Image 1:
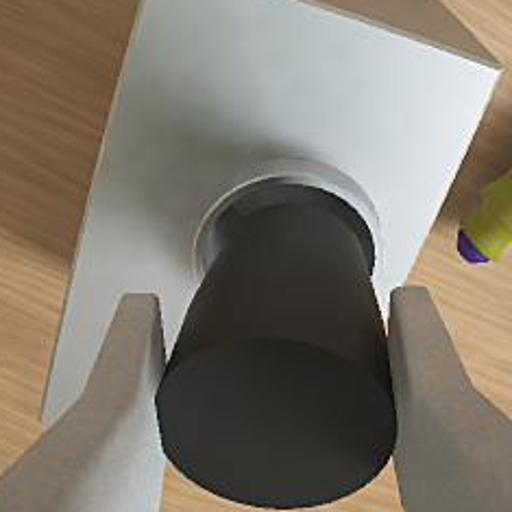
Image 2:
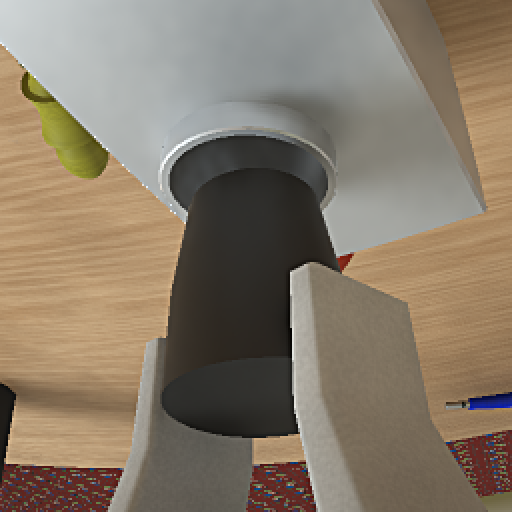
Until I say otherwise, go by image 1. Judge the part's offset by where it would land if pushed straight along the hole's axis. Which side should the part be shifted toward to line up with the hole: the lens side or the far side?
the far side
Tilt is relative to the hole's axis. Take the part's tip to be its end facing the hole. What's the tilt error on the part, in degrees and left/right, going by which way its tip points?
6° right
